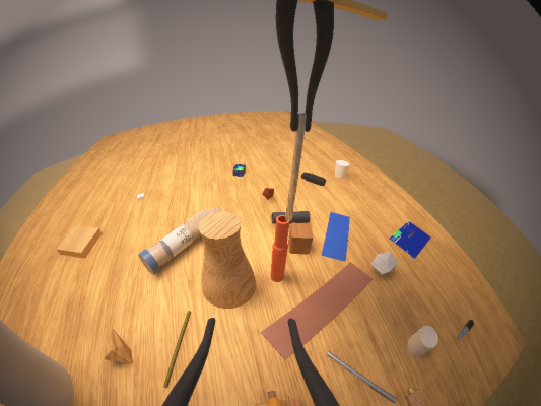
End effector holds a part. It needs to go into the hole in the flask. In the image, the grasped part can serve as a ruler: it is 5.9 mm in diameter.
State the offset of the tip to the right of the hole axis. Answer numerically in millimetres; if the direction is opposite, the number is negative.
5
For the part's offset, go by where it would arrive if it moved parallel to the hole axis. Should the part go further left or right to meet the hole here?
left
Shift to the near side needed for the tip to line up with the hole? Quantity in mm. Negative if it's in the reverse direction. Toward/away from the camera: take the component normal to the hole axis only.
-11
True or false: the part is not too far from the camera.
True
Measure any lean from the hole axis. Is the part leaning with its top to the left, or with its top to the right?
Top to the right
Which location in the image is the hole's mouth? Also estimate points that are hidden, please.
(283, 219)
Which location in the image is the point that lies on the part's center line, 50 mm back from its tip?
(296, 166)
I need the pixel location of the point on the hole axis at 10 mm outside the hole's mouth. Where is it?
(283, 210)
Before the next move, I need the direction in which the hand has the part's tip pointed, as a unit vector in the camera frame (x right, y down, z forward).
[-0.03, 0.73, 0.69]
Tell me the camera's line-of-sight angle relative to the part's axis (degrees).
53°
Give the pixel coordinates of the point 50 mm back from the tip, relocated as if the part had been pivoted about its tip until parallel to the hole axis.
(293, 166)
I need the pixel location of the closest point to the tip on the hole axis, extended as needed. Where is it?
(283, 211)
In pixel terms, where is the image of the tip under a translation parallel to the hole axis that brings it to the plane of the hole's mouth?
(287, 227)
